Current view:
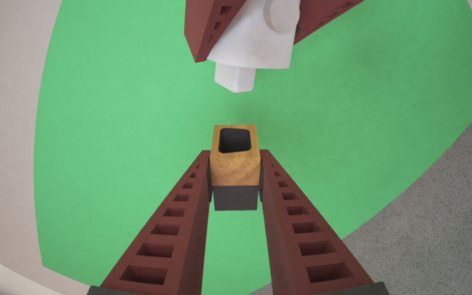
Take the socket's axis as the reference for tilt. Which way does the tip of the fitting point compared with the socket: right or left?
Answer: Left

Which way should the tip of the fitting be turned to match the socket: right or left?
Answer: Right

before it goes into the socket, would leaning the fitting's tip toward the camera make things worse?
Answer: yes

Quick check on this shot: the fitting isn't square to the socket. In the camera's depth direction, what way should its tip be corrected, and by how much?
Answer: Away from the camera, 3°

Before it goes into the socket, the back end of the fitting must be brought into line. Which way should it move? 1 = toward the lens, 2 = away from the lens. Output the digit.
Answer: 1

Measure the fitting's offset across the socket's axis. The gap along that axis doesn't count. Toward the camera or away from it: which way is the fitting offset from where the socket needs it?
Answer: Away
